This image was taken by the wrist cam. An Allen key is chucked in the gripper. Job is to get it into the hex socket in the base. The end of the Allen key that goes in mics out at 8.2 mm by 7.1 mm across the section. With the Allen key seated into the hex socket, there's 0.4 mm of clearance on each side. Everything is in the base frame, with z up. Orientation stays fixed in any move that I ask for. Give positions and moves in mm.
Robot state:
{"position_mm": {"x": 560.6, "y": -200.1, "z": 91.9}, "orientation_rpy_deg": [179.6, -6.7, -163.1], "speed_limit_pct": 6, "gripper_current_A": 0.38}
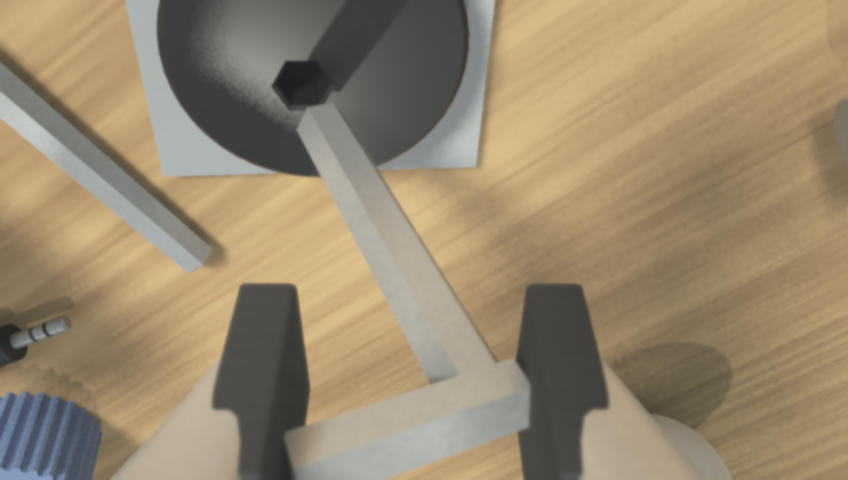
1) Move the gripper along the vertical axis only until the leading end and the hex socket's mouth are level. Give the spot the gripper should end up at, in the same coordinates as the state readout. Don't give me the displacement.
{"x": 560.6, "y": -200.1, "z": 84.0}
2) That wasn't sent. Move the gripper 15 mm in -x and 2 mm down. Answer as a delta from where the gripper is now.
{"x": -15.0, "y": 0.0, "z": -2.0}
